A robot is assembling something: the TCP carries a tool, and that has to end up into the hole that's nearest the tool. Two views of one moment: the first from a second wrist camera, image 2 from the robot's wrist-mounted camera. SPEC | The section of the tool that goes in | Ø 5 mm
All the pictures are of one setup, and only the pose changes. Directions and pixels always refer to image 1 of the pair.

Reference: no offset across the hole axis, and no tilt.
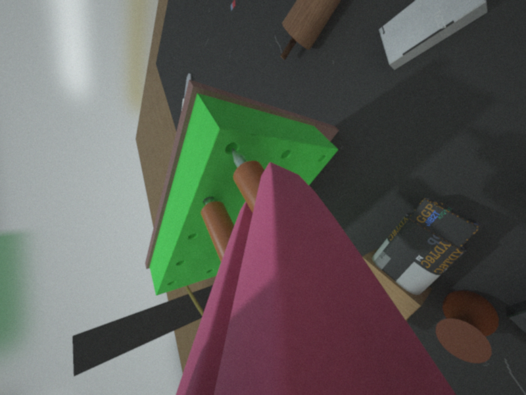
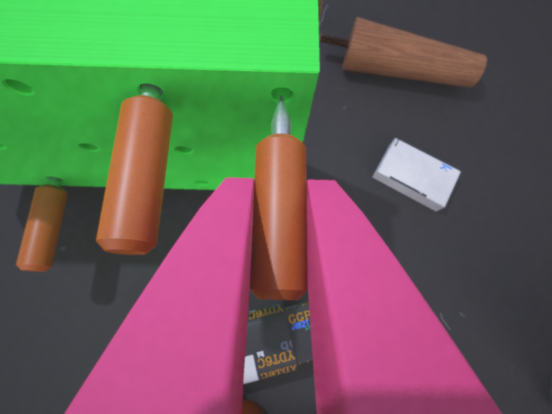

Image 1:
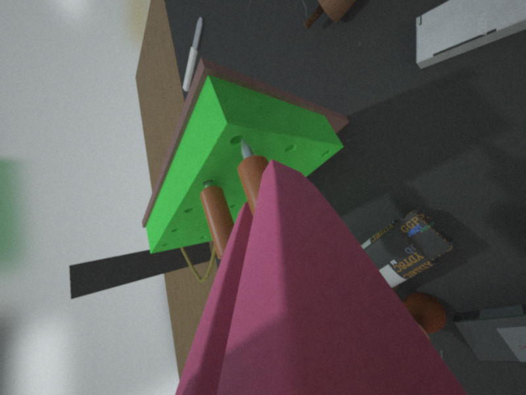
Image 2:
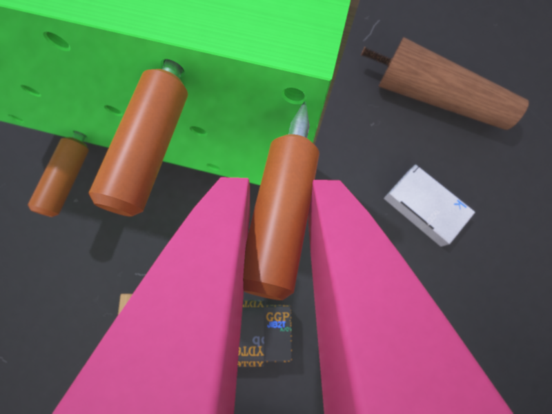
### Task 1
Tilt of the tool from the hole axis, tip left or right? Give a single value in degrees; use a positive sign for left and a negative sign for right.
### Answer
-1

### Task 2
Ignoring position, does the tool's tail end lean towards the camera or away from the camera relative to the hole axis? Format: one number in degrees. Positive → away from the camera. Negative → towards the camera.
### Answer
-4

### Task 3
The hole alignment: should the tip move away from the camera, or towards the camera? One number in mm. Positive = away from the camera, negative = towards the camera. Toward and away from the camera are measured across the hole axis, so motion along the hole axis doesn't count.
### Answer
2.4
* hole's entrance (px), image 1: (237, 140)

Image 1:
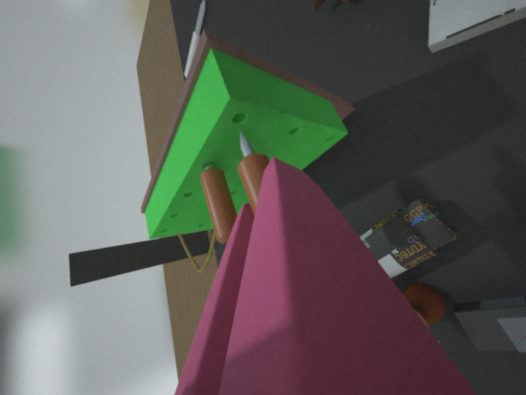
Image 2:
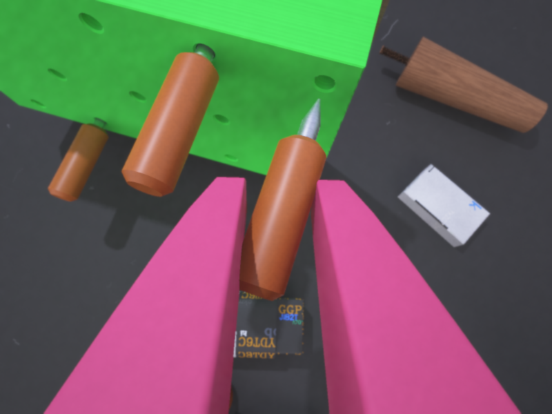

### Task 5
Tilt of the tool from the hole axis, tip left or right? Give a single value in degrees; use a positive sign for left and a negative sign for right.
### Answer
0

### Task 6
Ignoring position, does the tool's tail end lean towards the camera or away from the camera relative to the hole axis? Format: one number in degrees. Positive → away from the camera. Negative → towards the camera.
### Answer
3

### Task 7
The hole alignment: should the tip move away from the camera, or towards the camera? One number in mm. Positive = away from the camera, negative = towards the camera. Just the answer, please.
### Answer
1.4
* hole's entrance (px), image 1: (240, 119)

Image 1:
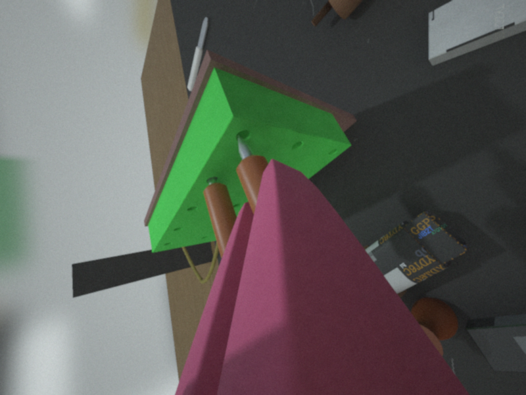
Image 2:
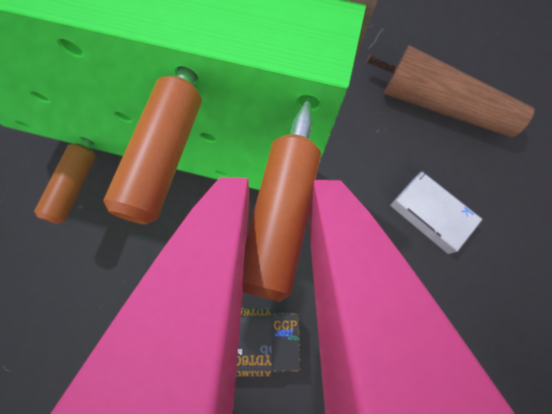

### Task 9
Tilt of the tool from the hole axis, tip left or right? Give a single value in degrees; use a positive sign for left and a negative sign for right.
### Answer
2

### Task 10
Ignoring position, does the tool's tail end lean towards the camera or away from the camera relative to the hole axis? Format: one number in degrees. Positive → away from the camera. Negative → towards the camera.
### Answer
1

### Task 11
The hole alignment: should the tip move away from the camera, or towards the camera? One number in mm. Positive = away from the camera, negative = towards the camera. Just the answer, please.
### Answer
1.6
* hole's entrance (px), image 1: (243, 136)
